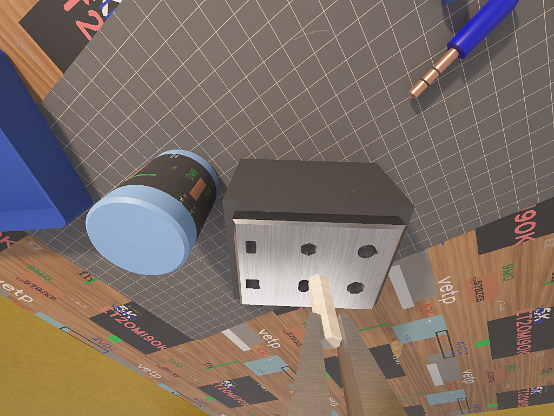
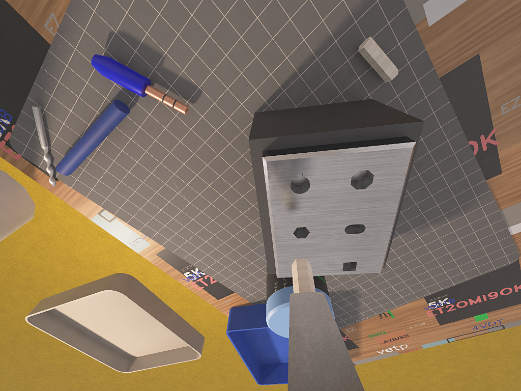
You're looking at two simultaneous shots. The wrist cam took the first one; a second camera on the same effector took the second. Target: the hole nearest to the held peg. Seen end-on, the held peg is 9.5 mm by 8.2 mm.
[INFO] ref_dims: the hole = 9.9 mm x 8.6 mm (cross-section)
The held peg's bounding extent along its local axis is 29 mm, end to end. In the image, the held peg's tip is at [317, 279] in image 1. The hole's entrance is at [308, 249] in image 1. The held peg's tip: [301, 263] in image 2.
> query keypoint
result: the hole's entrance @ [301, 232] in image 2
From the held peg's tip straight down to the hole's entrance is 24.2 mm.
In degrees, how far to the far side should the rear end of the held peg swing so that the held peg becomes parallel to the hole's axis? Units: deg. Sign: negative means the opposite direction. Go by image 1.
1

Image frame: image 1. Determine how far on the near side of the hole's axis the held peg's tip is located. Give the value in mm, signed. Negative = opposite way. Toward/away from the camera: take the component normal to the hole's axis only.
2.8

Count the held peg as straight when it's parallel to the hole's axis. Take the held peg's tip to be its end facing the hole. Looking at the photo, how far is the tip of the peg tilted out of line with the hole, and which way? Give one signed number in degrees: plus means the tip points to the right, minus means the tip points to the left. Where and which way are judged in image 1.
-2°

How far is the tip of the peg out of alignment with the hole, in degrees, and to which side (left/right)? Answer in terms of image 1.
2 degrees, left
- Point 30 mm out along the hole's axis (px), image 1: [314, 294]
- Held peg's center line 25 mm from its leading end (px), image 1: [327, 331]
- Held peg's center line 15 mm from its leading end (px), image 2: [304, 290]
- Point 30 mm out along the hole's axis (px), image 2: [309, 275]
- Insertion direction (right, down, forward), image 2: [0.03, -0.54, 0.84]
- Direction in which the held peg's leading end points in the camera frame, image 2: [0.06, -0.51, 0.86]
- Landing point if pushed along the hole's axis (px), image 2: [295, 230]
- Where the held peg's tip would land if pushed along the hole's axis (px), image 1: [312, 245]

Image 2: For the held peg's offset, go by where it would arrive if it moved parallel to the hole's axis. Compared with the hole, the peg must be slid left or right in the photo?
Right
